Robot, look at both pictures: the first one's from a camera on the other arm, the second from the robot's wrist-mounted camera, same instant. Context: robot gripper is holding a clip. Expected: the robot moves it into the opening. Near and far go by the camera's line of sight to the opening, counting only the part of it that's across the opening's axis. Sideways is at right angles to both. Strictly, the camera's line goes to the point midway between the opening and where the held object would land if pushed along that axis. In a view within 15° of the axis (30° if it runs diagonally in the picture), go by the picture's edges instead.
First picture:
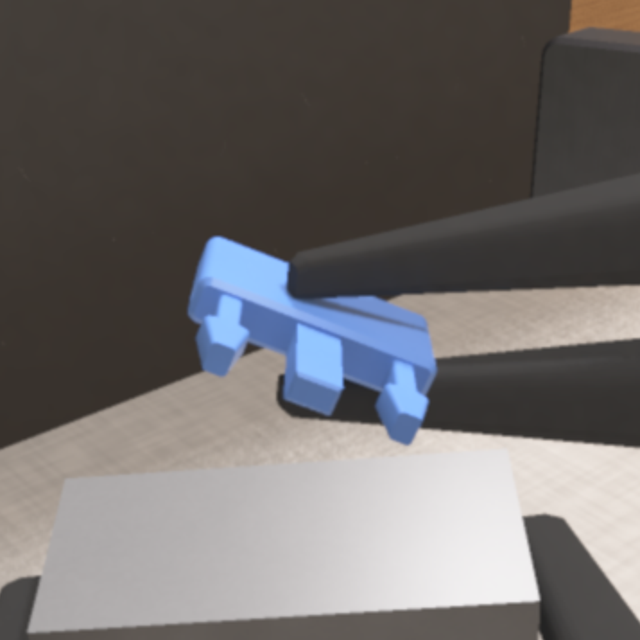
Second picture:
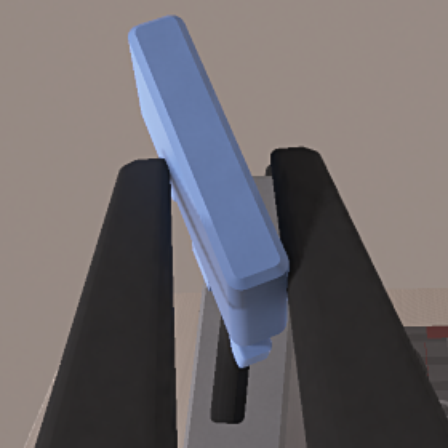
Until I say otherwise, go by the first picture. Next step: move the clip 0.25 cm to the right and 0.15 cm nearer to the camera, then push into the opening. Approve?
Not yet. That move goes the wrong way. Swing the clip's rear end 9° nearer to the camera, pivoting on its leading end. Twist it 27° clockwise, as seen from its rear end. Shift the clip 0.25 cm to the left and 0.15 cm nearer to the camera. Then slide it straight in.
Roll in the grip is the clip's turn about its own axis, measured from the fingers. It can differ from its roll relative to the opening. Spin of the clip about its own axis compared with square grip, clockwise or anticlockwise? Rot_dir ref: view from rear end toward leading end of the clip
anticlockwise
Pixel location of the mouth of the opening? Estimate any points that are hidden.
[293, 504]
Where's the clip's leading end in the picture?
[313, 394]
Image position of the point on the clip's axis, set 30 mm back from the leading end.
[313, 316]
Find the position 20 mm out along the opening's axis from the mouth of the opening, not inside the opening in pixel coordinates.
[294, 412]
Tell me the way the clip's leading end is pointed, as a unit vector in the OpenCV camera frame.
[0.00, 0.44, -0.90]
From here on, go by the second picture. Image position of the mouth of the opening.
[237, 315]
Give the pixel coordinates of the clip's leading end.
[215, 266]
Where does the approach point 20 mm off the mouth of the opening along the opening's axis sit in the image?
[214, 269]
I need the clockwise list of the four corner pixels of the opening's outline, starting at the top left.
[231, 217], [263, 218], [244, 424], [209, 422]
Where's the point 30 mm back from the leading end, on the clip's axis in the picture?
[206, 174]
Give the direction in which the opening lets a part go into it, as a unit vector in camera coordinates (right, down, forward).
[0.16, 0.55, 0.82]
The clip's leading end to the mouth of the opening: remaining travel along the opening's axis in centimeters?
2.66 cm
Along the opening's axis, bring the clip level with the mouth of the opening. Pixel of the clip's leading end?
[246, 329]
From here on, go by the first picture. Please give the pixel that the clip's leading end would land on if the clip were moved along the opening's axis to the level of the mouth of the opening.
[314, 514]
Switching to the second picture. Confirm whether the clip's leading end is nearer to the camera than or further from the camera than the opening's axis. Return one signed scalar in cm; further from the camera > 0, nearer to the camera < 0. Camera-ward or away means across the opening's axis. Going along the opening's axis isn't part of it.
-0.29
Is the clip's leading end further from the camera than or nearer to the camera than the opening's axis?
nearer
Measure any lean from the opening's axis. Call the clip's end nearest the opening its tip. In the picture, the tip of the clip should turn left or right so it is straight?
right
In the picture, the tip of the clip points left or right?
left
